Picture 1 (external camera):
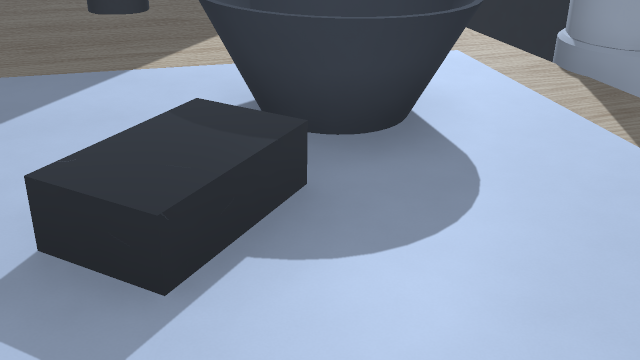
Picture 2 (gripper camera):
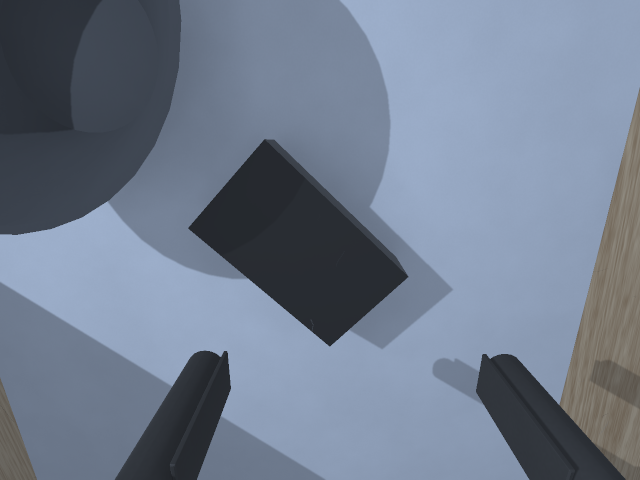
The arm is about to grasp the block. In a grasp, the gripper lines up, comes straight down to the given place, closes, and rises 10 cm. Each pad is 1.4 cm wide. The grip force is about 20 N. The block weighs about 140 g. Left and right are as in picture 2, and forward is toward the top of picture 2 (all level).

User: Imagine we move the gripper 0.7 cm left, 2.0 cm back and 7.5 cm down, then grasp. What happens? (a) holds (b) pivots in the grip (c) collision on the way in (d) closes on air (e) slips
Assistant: e

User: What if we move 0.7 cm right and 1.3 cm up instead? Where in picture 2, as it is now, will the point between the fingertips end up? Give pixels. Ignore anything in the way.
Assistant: [382, 403]

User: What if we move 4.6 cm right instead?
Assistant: [499, 372]

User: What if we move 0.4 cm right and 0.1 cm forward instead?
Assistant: [365, 368]

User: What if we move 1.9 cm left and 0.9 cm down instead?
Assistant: [295, 352]

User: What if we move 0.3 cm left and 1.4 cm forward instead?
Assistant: [344, 333]

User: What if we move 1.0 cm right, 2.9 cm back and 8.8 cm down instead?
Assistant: [355, 313]
